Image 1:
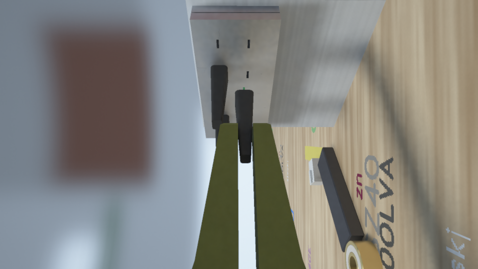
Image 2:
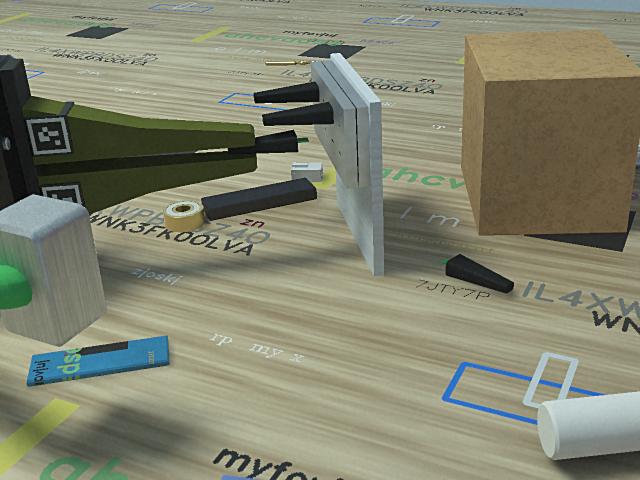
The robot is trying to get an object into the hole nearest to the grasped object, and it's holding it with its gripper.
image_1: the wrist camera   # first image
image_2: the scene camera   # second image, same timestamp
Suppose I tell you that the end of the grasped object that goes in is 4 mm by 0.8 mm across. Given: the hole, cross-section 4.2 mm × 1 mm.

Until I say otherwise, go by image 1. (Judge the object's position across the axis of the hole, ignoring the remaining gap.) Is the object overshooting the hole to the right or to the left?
left
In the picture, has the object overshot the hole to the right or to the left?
It has overshot to the left.
